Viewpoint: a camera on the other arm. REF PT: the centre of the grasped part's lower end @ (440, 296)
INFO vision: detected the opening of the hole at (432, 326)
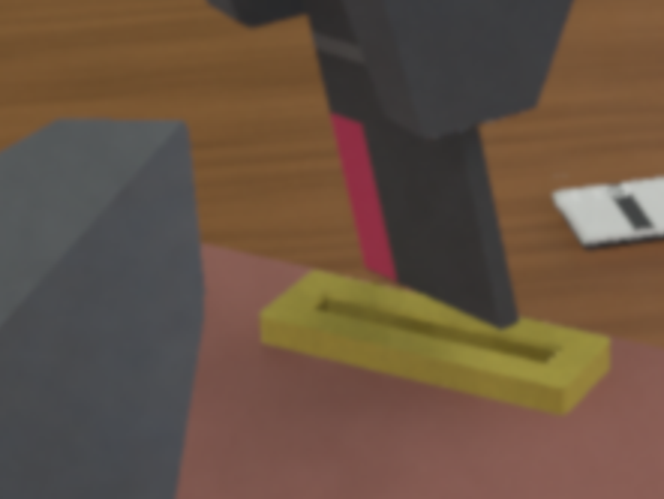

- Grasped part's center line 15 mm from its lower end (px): (407, 146)
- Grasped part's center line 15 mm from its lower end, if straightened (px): (435, 149)
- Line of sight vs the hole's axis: 61 degrees
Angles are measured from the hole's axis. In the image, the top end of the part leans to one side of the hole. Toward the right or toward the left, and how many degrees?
Toward the left, 10°
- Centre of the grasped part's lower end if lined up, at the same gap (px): (431, 291)
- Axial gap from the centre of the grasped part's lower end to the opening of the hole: 4 mm
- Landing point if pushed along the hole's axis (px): (441, 331)
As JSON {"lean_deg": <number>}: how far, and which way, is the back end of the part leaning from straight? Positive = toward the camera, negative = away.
{"lean_deg": -5}
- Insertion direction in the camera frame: [0.01, 0.91, 0.42]
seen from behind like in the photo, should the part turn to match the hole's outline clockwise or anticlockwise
anticlockwise
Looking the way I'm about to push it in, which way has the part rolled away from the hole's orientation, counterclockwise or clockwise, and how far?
Clockwise, 29°.
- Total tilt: 11 degrees
